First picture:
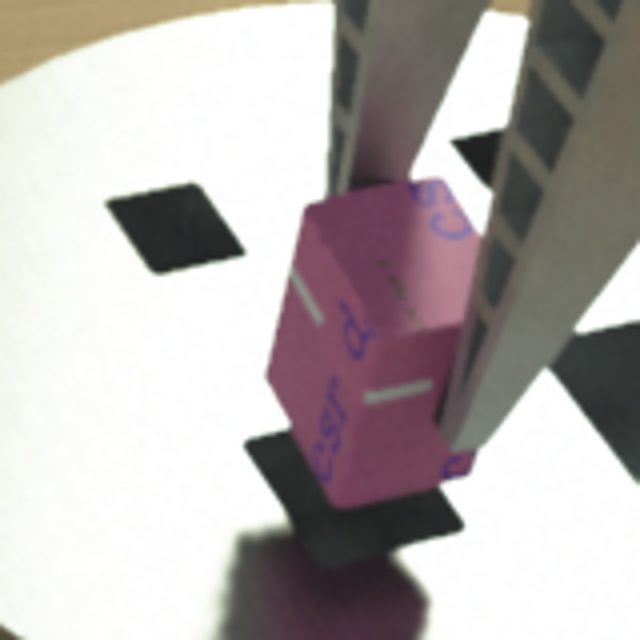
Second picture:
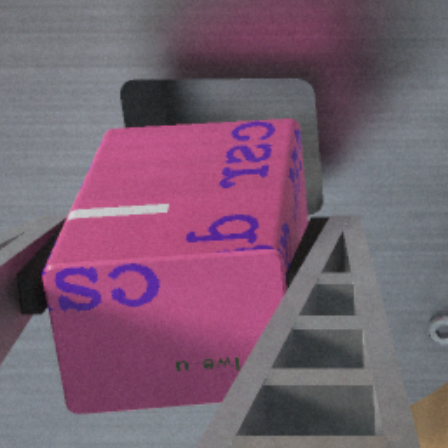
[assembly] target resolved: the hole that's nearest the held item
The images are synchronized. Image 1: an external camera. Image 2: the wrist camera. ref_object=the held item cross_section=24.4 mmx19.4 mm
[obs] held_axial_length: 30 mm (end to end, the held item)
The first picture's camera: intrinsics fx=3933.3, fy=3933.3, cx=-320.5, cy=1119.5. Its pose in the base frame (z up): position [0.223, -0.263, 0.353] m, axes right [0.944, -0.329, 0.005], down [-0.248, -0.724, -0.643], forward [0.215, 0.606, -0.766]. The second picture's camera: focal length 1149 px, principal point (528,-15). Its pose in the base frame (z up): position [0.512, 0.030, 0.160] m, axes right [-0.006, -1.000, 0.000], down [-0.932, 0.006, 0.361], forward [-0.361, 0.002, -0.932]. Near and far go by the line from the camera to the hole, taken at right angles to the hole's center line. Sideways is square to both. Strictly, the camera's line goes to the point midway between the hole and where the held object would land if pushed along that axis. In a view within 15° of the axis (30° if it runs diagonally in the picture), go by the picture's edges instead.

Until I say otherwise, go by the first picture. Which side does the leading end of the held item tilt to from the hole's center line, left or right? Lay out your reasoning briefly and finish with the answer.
Leading end at (366,426)
20 mm back along its center line: (397,311)
If it were straight, that would be at (389,298)
The difference has a component of 10.0 px right
At about 8.29 px/mm, that's 10.0 / 8.29 = 1.2 mm
Its back end leans asin(1.2 / 20) = 3° that way, so its leading end points left
Final answer: left
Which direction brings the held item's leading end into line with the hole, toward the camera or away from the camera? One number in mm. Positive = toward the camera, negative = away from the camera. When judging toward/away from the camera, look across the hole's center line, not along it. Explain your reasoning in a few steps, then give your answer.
The first picture: leading end at (366,426), hole at (353,485)
The second picture: leading end at (210,188), hole at (223,148)
Let g be the gap along the axis, d the offset away from the first picture's camera, and s the offset to the right in the first picture
s ≈ 0.4 mm
In the first picture it looks 7.5 mm out along the axis: 0.77 g + 0.64 d = 7.5
In the second picture it looks 0.7 mm across the axis (right is positive): -1.0 d + 0.06 s = 0.7
Solving: g = 10.3 mm, d = -0.7 mm
Final answer: -0.7
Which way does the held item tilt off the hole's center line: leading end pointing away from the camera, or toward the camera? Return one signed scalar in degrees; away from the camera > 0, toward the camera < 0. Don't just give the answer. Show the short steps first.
If it were straight, the held item would be seen about 51° from end-on
It's seen about 45° from end-on
Its back end leans 51 - 45 = 6° toward the camera, so its leading end points away from the camera
Final answer: +6
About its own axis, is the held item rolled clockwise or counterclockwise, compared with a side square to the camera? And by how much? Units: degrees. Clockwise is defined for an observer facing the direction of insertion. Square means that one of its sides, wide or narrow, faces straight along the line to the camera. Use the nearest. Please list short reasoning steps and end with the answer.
Across its leading end, its midline runs from (296,442) to (436,410)
Square to the camera, that would run from (291,408) to (442,444)
So it's rolled about 35° counterclockwise
Final answer: counterclockwise, 35°
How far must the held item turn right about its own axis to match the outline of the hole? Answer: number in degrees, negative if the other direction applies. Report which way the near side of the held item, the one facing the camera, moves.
0
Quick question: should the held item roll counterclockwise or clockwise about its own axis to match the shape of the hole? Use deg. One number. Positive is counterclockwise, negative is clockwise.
0
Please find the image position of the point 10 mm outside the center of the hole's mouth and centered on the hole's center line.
(363,424)
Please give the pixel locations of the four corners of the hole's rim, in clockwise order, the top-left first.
(234,438), (383,404), (475,532), (321,569)
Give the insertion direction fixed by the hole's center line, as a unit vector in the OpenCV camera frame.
[-0.01, 0.64, 0.77]
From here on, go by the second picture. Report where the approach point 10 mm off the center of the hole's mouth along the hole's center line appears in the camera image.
(204,186)
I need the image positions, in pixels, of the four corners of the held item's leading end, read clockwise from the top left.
(102,127), (299,116), (310,245), (122,258)
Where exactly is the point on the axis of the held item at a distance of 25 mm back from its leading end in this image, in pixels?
(179,308)
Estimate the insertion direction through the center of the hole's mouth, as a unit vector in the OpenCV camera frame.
[0.00, -0.36, 0.93]
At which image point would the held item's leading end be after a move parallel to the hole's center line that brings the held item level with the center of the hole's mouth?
(229,149)
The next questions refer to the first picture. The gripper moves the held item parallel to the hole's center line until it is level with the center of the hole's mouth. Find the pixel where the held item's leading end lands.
(355,488)
